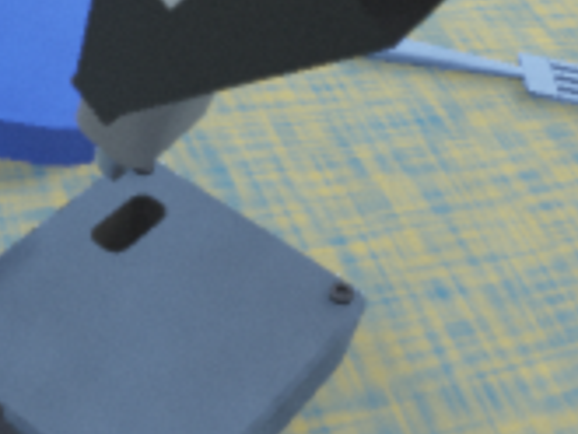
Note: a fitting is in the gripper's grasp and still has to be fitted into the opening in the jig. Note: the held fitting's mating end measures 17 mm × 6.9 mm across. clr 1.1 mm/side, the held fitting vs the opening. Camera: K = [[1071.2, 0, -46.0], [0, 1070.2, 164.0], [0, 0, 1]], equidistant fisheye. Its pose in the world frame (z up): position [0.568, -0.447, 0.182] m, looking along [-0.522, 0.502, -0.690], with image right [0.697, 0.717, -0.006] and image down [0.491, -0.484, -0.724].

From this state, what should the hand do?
Tilt the fitting's upper end 7° left and 14° away from the camera, pivoting on its tip. Shift the fitting 3.1 mm right and 2.1 mm towards the camera. Then push it straight in.
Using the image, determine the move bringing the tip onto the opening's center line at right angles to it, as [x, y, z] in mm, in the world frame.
[3.7, 0.0, 0.0]
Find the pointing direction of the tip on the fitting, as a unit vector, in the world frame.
[-0.24, 0.14, -0.96]
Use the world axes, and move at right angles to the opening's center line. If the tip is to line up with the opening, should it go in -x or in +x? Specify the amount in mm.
+x, 3.7 mm
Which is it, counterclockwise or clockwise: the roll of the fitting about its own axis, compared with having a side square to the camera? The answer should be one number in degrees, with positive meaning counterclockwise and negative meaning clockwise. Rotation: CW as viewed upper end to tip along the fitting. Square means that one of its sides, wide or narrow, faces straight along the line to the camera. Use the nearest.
-23
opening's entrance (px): [129, 222]
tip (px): [123, 161]
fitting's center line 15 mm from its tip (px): [139, 120]
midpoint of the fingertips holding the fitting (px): [163, 49]
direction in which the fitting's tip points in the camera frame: [-0.07, 0.51, 0.86]
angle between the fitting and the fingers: 18°
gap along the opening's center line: 15.1 mm
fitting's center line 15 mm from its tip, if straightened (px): [131, 104]
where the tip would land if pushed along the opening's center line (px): [116, 213]
